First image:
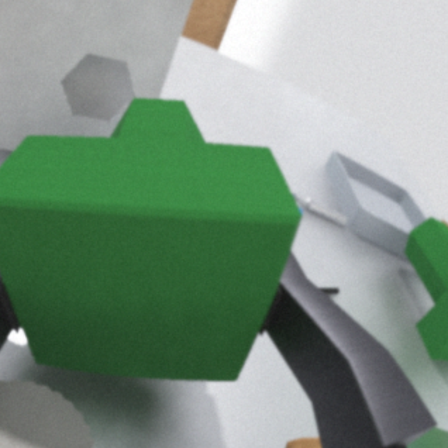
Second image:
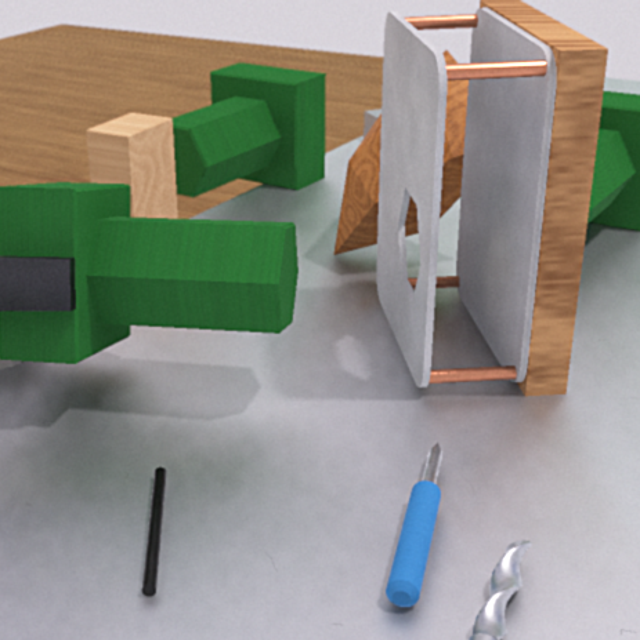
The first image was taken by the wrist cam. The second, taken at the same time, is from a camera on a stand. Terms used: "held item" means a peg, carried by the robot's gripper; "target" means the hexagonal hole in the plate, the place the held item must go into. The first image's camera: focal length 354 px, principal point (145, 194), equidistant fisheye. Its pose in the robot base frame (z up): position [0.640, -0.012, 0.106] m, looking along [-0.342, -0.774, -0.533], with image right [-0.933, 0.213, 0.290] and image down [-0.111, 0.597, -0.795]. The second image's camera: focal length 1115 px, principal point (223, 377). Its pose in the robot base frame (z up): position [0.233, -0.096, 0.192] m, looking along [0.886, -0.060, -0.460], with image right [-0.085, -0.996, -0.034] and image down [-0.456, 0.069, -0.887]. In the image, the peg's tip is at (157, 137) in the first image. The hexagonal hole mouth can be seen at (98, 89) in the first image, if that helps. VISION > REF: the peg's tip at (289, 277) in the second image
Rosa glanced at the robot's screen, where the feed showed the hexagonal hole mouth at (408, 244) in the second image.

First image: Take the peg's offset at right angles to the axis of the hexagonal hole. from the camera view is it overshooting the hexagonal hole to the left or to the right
to the right

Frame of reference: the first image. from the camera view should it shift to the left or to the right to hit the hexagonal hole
to the left

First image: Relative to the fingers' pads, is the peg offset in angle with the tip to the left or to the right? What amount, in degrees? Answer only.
right, 5.4°

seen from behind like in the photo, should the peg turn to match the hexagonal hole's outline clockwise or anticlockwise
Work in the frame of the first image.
clockwise

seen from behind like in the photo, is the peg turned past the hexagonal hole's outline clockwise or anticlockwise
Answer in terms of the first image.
anticlockwise

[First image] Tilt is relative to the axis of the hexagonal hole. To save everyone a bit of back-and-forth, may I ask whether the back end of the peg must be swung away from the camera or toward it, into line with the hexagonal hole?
Away

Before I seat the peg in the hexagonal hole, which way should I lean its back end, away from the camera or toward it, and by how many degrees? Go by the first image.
Away from the camera, by 7.9 degrees.

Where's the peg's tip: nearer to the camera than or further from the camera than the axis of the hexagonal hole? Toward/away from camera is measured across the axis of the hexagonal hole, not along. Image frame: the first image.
further

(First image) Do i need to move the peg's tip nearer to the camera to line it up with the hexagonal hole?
yes

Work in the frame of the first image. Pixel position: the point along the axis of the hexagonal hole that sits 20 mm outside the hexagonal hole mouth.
(101, 103)

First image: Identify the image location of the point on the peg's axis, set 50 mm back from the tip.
(149, 201)

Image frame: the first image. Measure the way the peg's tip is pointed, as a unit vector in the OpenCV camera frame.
[0.09, -0.54, 0.83]

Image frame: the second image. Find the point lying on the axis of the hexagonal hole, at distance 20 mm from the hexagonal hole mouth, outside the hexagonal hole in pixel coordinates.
(353, 246)

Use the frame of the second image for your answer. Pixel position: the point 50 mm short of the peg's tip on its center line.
(149, 271)

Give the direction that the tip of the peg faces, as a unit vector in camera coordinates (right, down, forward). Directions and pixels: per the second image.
[0.97, 0.06, -0.22]

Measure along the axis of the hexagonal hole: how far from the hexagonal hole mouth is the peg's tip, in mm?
45.9 mm

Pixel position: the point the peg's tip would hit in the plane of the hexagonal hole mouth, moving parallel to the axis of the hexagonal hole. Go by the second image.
(422, 270)

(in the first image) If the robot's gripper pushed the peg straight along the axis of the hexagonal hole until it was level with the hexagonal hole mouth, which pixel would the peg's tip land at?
(140, 99)

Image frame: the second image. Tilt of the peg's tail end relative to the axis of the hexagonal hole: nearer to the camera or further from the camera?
further

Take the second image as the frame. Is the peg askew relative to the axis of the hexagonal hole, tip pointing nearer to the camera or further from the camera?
nearer

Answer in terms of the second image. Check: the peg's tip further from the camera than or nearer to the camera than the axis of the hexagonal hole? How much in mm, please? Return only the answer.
nearer, 21.7 mm

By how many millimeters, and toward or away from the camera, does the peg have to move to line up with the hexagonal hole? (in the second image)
21.7 mm away from the camera.
